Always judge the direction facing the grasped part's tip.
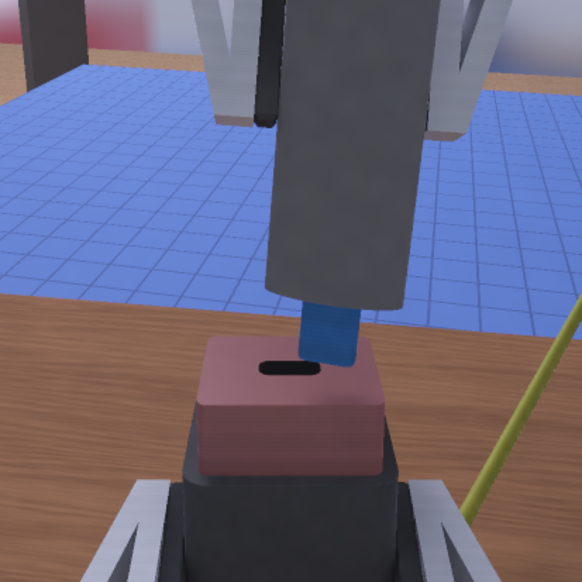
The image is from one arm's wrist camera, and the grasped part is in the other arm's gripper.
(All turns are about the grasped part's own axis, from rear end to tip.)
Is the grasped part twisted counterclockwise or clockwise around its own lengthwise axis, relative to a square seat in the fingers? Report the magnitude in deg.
Counterclockwise, 12 degrees
